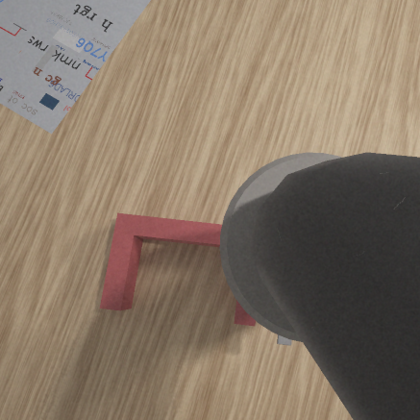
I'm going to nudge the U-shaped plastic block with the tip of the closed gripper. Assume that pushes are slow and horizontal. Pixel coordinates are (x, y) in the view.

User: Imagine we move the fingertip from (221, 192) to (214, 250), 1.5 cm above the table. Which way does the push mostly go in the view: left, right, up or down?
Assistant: down

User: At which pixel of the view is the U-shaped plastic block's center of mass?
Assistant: (189, 255)

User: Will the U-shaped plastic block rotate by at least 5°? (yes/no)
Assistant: yes
